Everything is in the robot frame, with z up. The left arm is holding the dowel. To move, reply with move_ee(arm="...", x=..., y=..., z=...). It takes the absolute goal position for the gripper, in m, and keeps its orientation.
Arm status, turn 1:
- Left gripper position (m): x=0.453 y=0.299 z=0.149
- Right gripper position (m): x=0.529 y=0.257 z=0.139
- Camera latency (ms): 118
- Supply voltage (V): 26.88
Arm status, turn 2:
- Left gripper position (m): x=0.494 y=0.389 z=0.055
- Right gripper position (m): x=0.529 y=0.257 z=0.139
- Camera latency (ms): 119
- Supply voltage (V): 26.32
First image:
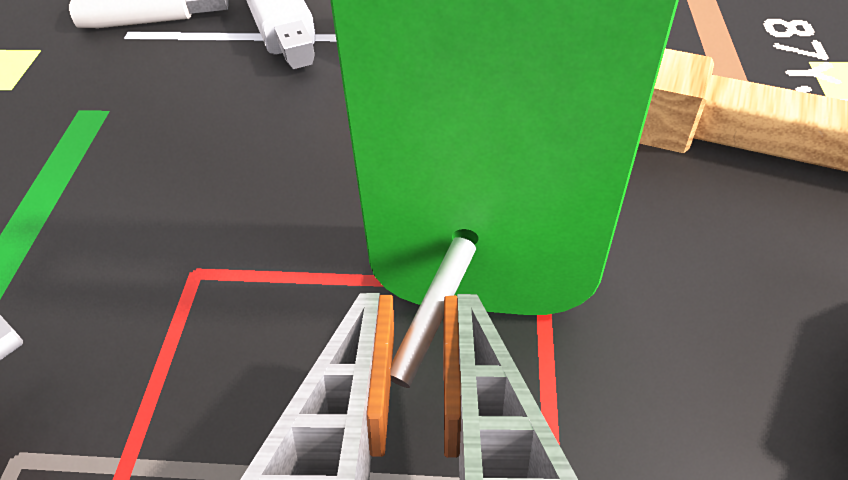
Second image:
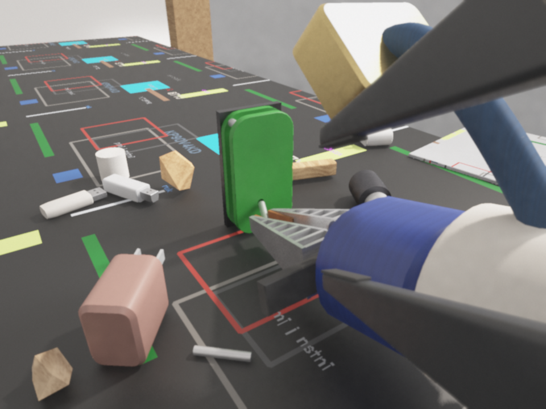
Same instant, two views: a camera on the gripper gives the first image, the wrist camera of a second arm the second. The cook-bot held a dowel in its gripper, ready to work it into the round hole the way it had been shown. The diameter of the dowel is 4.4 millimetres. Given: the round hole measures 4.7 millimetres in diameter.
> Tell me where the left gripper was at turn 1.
x=0.453 y=0.299 z=0.149
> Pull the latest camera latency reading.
119 ms
